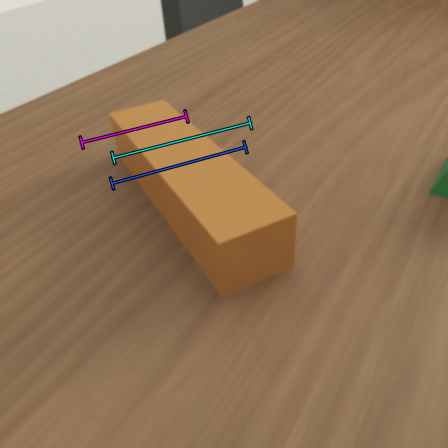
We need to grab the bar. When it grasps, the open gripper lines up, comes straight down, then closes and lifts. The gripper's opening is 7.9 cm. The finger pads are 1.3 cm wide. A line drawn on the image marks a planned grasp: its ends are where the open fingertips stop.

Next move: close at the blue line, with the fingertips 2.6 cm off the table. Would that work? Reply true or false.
true
